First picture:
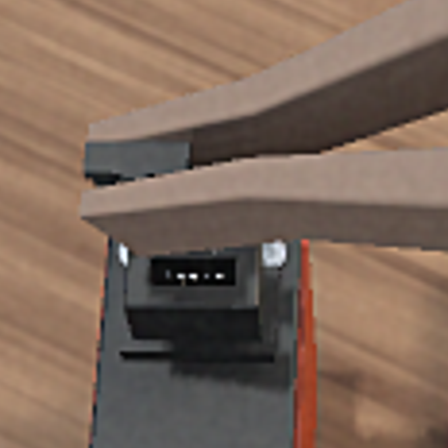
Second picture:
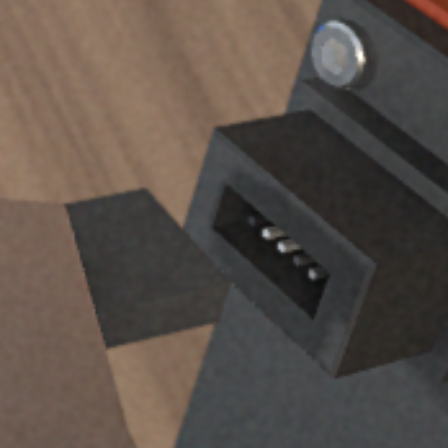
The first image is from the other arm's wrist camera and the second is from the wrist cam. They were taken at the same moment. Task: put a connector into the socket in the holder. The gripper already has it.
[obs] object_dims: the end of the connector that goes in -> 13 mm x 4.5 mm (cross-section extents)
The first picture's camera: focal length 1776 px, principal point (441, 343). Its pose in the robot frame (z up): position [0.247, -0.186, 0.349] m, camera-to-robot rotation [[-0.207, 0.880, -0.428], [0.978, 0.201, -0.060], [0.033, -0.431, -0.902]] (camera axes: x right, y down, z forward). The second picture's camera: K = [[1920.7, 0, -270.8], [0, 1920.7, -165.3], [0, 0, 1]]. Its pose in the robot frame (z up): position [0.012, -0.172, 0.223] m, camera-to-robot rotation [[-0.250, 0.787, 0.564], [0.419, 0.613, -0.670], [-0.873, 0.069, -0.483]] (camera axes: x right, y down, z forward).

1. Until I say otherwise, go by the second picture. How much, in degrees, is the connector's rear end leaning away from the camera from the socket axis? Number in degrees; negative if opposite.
5.7
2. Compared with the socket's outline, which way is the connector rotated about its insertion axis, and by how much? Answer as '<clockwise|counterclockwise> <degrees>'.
clockwise 2.5
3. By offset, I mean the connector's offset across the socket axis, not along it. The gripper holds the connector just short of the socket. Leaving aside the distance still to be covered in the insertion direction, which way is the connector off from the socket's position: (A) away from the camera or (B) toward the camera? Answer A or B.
A
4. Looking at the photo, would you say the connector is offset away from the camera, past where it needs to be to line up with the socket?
Yes
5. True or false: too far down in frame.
False
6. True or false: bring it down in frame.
True
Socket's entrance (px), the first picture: (192, 271)
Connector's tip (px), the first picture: (174, 245)
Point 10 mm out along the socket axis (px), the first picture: (186, 240)
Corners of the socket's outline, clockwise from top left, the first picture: (150, 256), (236, 257), (235, 286), (148, 284)
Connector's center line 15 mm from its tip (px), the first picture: (155, 202)
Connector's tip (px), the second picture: (184, 252)
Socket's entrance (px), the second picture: (268, 249)
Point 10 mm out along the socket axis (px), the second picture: (184, 269)
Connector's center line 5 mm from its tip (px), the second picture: (137, 263)
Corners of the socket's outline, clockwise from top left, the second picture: (226, 182), (330, 273), (313, 320), (211, 227)
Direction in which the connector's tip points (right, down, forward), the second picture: [0.91, -0.09, 0.40]
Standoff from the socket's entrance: 8 mm
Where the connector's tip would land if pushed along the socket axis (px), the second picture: (253, 236)
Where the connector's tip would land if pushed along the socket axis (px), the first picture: (179, 271)
